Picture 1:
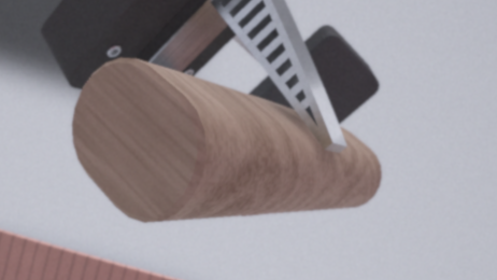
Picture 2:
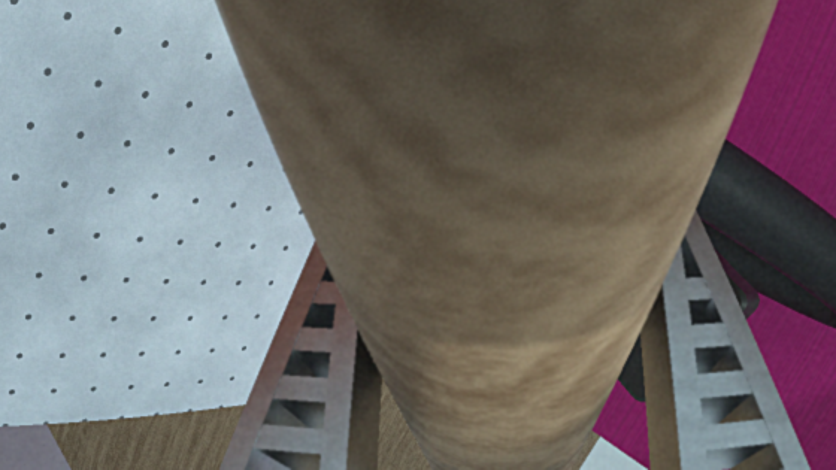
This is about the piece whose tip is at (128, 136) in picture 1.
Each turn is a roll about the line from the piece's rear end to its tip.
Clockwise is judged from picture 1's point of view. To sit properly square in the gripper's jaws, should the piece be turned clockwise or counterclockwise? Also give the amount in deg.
14.5° clockwise
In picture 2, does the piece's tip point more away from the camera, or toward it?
away
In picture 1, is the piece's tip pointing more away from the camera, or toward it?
toward
